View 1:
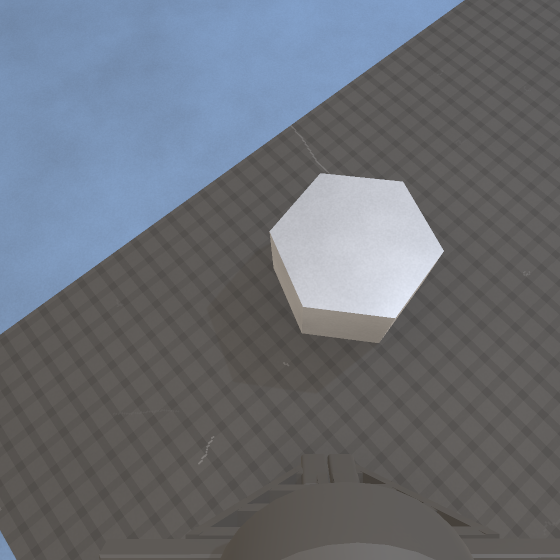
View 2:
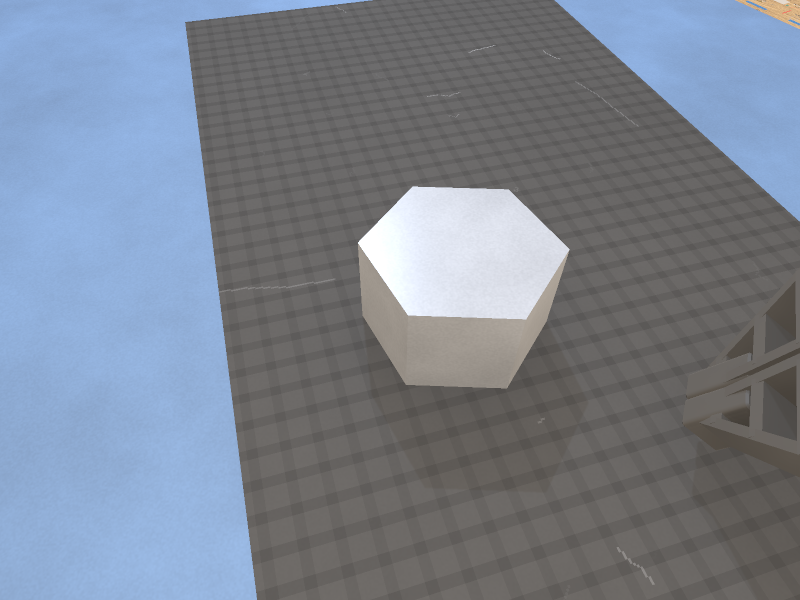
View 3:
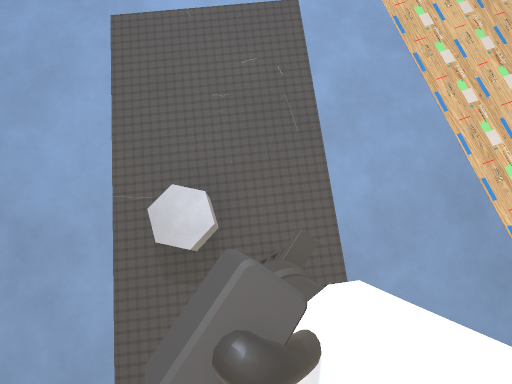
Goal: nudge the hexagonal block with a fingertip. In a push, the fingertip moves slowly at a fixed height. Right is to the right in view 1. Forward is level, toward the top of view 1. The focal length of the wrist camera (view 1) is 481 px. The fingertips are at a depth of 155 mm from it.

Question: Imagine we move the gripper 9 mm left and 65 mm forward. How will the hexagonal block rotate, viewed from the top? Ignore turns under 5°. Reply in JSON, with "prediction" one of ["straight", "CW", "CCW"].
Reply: {"prediction": "CW"}
